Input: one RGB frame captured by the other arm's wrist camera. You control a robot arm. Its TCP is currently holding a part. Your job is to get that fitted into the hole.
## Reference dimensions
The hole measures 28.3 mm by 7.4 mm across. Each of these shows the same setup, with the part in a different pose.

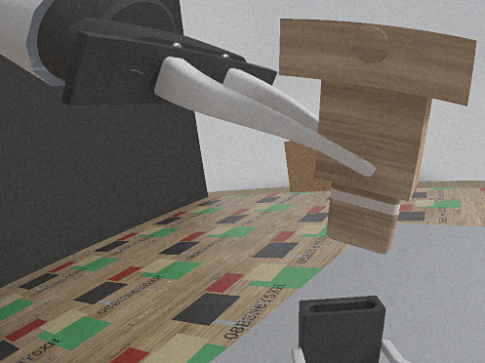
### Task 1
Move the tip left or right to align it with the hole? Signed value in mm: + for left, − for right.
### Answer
+4.6

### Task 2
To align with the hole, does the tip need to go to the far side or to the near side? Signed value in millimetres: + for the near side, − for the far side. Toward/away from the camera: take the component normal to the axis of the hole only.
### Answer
+1.2

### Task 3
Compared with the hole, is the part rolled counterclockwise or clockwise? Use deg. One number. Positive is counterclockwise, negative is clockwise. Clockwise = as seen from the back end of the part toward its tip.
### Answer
-33.1

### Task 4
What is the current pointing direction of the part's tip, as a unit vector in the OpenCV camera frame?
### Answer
[-0.02, 0.85, 0.53]

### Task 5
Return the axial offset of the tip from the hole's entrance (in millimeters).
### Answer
26.7

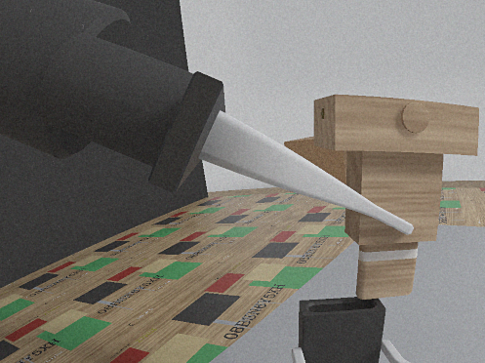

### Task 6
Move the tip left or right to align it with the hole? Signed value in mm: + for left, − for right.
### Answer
+17.5

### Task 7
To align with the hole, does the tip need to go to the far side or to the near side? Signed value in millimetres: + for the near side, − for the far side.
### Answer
+9.7

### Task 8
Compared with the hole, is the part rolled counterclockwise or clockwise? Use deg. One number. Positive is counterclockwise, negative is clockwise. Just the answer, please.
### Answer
+3.2

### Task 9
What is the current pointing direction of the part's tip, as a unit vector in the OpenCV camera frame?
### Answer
[0.02, 0.95, 0.31]

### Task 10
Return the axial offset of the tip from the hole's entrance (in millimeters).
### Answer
1.7

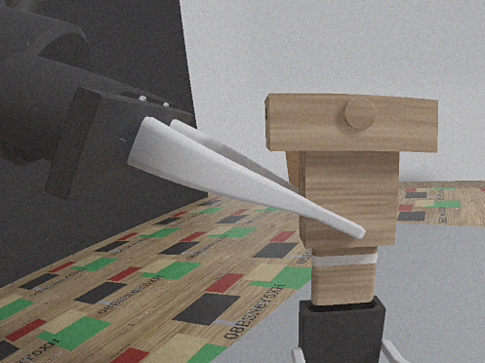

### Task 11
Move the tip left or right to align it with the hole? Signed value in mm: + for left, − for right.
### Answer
0.0

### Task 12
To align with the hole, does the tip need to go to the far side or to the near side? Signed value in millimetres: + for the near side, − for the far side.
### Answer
0.0

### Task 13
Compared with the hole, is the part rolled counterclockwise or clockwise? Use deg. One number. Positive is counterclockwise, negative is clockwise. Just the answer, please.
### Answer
0.0

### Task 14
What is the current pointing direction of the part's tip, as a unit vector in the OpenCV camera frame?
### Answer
[0.03, 0.95, 0.30]

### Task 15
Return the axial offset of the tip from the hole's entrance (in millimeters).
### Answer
2.0

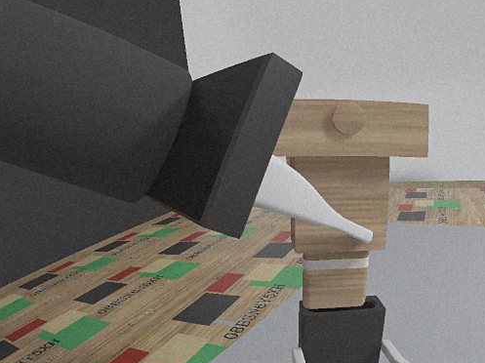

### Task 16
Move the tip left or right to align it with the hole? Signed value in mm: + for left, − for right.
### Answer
-3.4

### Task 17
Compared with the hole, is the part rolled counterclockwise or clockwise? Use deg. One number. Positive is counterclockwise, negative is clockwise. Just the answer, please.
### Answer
-1.2

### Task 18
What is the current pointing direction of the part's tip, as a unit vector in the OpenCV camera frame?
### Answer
[0.03, 0.95, 0.30]

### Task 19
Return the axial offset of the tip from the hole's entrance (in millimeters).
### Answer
0.2

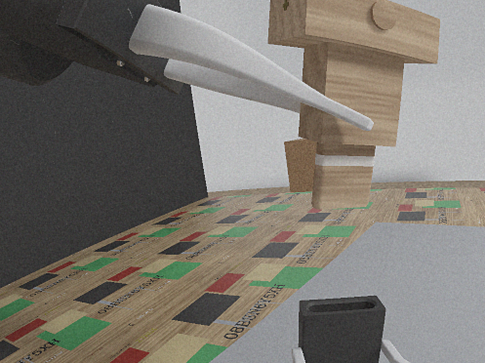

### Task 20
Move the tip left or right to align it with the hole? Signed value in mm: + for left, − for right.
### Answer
-2.4

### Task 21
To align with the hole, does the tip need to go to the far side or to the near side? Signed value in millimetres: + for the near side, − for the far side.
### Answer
+9.0

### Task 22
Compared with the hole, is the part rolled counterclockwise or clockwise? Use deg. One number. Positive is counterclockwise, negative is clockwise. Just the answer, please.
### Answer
+19.1

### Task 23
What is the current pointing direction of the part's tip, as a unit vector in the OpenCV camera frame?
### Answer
[-0.05, 0.92, 0.39]

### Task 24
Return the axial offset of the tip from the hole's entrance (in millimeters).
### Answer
39.5

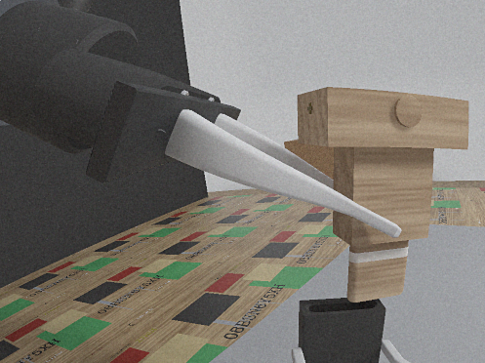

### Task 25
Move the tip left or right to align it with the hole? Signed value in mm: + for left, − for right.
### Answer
+13.6

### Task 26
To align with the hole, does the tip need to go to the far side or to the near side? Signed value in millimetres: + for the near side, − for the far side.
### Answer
+3.9

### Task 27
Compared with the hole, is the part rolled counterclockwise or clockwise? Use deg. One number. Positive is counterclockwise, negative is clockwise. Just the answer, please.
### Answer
+10.2

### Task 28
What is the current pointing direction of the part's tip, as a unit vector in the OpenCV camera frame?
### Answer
[0.03, 0.95, 0.30]

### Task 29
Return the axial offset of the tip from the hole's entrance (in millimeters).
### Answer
3.5

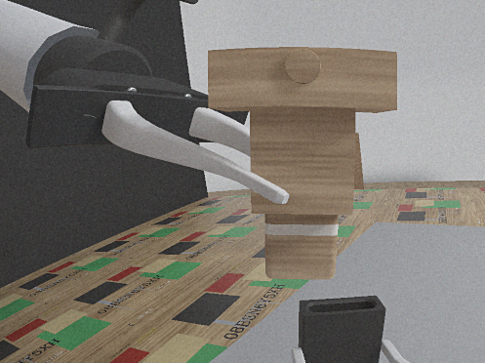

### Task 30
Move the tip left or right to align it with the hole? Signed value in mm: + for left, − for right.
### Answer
-17.0

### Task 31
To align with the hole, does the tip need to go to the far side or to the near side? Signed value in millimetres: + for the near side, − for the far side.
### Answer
-8.3

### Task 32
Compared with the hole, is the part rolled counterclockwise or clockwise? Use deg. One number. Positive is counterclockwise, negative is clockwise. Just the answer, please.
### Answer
-7.3

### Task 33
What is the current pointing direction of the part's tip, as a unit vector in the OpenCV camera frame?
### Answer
[0.01, 0.95, 0.30]

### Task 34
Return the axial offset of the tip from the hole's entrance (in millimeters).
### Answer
16.0

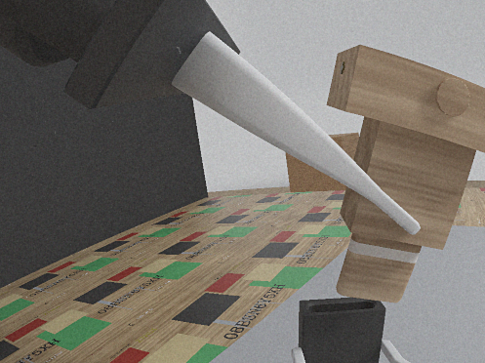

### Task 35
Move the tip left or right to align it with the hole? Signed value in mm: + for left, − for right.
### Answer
+10.0

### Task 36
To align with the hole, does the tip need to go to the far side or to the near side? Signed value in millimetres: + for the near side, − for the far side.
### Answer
-12.4

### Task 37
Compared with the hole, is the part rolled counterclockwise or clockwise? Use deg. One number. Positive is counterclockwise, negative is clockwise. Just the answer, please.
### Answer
-1.8

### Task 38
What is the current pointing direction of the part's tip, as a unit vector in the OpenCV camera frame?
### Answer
[-0.18, 0.90, 0.40]

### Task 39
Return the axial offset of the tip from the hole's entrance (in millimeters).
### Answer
11.1
